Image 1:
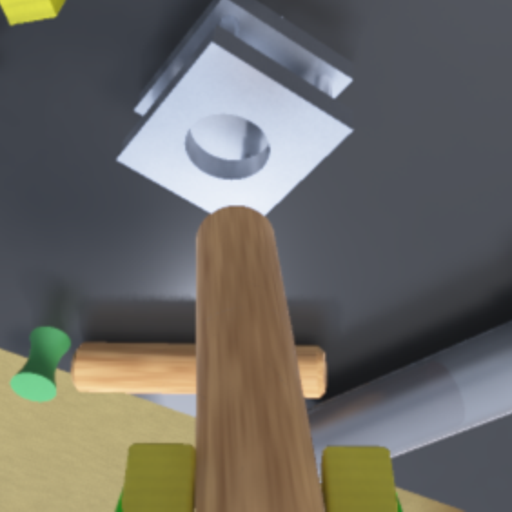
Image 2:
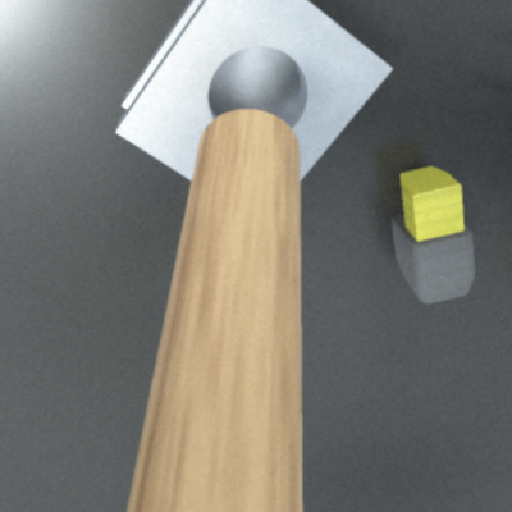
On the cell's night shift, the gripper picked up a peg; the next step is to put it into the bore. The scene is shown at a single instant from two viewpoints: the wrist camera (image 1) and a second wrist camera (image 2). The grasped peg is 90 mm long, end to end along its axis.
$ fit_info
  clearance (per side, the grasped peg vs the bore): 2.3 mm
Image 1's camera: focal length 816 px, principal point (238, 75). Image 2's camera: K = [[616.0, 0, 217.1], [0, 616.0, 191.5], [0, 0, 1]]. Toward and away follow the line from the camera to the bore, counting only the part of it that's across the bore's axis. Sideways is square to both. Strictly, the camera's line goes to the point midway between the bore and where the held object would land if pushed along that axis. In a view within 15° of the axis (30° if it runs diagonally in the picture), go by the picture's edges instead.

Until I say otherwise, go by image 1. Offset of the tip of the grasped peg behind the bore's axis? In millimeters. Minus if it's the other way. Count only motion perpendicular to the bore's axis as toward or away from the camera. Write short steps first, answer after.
Image 1: tip at (235, 235), bore at (227, 147)
Image 2: tip at (249, 144), bore at (258, 96)
Let g be the gap along the axis, d the offset away from image 1's camera, and s the offset to the right in image 1
s ≈ 5.4 mm
In image 1 it looks 18.5 mm out along the axis: 0.65 g + 0.76 d - 0.02 s = 18.5
In image 2 it looks 6.5 mm out along the axis: 0.29 g - 0.76 d - 0.59 s = 6.5
Solving: g = 30.1 mm, d = -1.3 mm
Final answer: -1.3
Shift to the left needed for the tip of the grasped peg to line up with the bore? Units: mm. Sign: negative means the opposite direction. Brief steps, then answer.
Tip at (235, 235), bore at (227, 147)
Gap along the axis ≈ 29.8 mm
Pushed straight in, it lands at (249, 148)
Its miss has a component of 21.6 px to the right
Scale that way ≈ 4.01 px/mm
Offset = 21.6 / 4.01 = 5.4 mm
Final answer: 5.4
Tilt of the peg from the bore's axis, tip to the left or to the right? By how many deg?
6° left
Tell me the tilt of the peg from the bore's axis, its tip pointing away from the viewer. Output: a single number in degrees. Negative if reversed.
19
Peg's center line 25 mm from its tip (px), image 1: (240, 299)
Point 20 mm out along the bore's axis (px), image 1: (216, 204)
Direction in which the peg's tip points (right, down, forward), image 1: [-0.05, -0.30, 0.95]
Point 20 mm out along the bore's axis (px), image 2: (272, 124)
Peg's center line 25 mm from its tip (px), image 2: (239, 251)
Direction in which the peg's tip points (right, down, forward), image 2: [0.10, -0.66, 0.75]
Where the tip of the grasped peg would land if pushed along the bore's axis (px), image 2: (232, 98)
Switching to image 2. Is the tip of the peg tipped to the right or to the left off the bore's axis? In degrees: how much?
16° right
